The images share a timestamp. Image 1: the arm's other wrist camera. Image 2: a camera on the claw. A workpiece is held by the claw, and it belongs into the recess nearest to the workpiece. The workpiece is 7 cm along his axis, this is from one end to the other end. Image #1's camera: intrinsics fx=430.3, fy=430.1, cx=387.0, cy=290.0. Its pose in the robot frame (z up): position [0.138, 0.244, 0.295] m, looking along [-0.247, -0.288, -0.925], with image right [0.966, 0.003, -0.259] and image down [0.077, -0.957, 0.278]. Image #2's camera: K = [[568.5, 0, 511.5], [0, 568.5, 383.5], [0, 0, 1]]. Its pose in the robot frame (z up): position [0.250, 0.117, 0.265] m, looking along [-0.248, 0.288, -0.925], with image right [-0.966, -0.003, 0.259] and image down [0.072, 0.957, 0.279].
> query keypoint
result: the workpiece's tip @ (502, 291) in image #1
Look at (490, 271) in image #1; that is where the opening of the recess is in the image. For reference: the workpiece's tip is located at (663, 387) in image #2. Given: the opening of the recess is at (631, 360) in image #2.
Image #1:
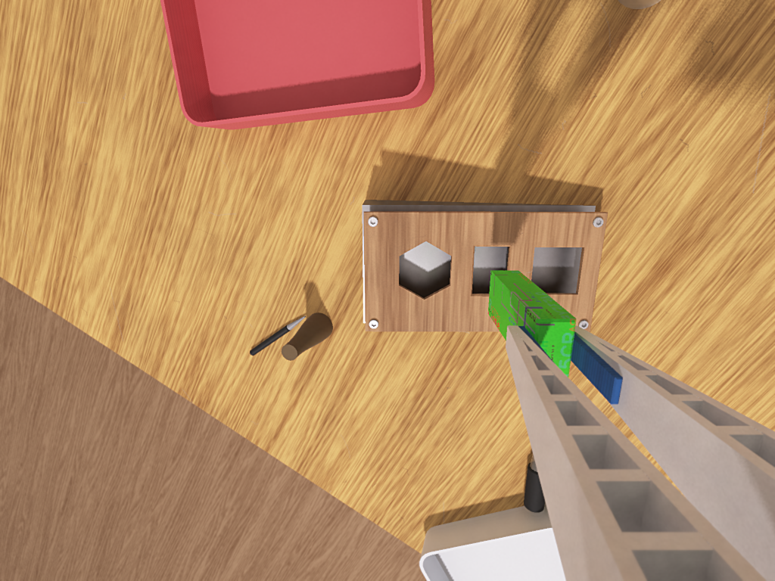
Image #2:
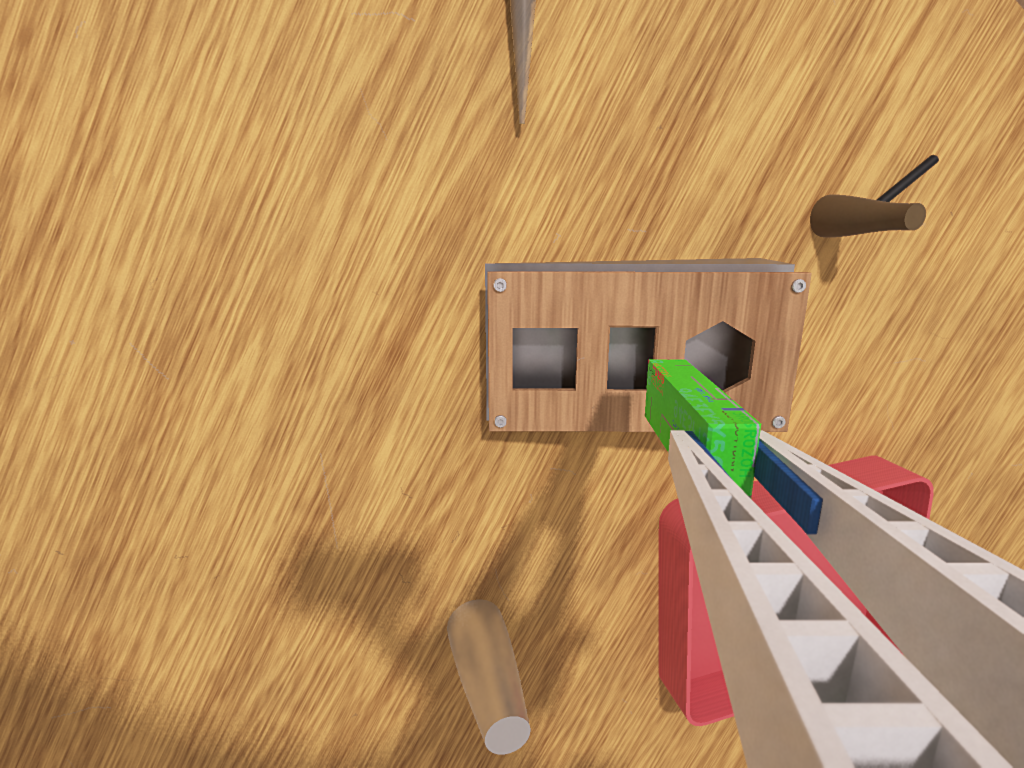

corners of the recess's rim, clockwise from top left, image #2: (610, 327), (657, 327), (652, 391), (607, 391)

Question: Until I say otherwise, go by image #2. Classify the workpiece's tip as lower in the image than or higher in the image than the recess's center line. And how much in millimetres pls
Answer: 0.0 mm
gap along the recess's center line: 42.2 mm
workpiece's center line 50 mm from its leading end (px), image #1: (535, 328)
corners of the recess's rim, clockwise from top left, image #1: (475, 246), (510, 246), (506, 294), (472, 294)
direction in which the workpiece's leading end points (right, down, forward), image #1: [0.00, -0.29, 0.96]
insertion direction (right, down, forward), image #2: [0.00, -0.29, 0.96]
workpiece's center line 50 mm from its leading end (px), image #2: (706, 436)
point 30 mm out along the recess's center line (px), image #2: (646, 378)

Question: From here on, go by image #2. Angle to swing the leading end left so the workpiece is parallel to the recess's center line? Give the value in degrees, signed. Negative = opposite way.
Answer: 0

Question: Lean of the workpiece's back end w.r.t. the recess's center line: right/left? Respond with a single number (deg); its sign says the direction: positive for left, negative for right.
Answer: 0
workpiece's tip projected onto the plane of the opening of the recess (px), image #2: (640, 360)
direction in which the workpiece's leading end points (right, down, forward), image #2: [0.00, -0.29, 0.96]
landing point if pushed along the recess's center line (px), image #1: (484, 271)
